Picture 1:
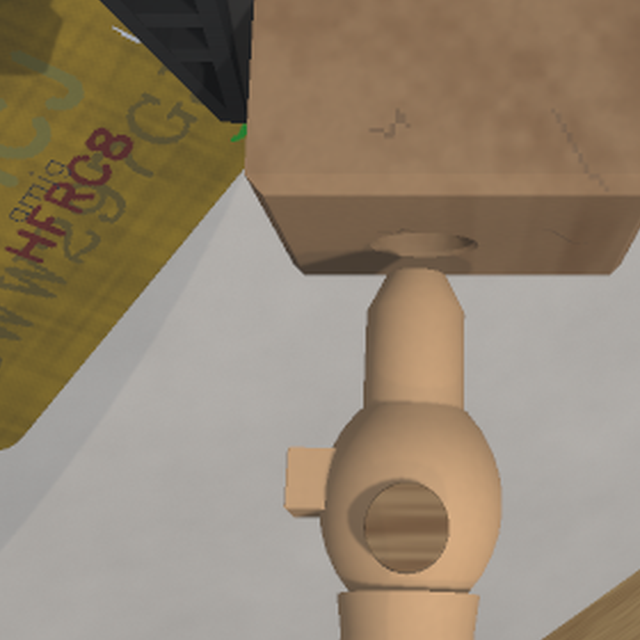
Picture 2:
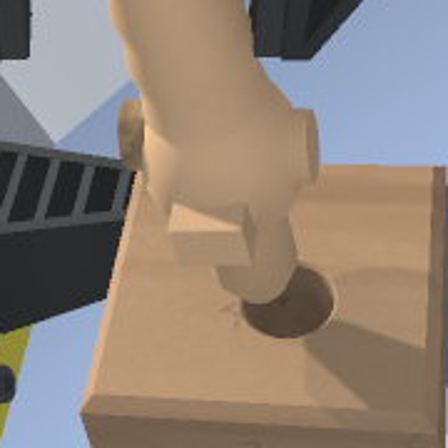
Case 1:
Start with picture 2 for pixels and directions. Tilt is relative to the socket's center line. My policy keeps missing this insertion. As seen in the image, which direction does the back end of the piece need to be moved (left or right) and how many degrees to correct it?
Right, 4.3 degrees
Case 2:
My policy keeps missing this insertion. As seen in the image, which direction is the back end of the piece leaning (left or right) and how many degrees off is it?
Left, 4.3 degrees
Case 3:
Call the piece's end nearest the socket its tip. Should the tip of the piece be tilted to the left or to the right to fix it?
The tip should be tilted to the left.
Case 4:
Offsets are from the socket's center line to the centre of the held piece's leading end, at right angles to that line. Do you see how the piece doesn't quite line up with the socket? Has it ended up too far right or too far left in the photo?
It's ended up too far left.
